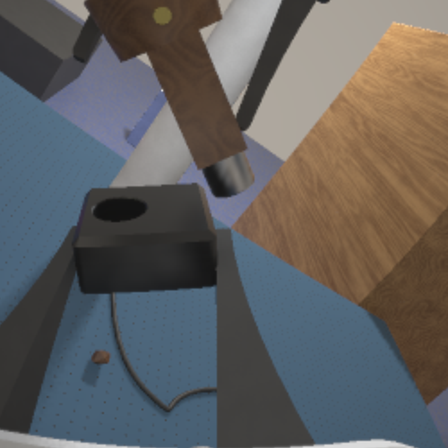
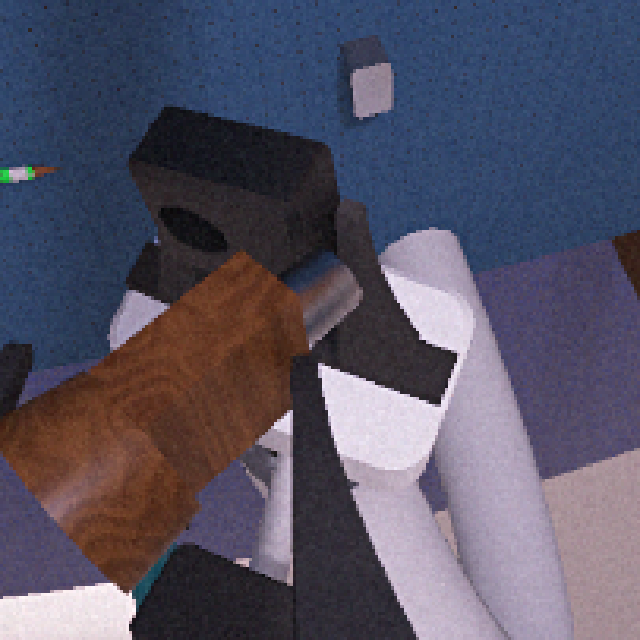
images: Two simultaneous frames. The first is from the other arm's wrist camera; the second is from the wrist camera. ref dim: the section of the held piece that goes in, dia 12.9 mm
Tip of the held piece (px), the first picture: (234, 187)
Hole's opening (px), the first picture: (119, 208)
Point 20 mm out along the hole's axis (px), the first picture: (113, 138)
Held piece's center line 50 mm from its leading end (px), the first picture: (162, 19)
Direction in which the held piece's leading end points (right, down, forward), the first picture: [0.38, 0.90, 0.23]
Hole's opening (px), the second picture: (192, 231)
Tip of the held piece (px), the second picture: (336, 275)
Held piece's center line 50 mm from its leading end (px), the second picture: (111, 464)
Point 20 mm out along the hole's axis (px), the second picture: (142, 316)
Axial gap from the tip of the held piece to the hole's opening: 2 mm
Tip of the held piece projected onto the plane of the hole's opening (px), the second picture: (341, 263)
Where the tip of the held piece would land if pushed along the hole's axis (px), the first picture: (234, 194)
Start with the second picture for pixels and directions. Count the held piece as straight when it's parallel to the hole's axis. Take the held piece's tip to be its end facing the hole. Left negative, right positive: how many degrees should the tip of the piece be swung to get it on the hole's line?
-21.2°
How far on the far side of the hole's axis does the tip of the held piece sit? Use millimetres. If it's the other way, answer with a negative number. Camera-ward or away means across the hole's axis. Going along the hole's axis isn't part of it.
-18
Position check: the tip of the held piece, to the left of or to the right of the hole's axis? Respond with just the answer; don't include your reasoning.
Right
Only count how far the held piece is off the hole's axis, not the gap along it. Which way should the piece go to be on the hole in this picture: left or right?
left
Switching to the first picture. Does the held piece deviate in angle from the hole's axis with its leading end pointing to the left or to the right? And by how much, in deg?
Right, 21.3°
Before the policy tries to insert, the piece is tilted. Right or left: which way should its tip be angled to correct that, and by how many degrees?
Left, 21.3 degrees
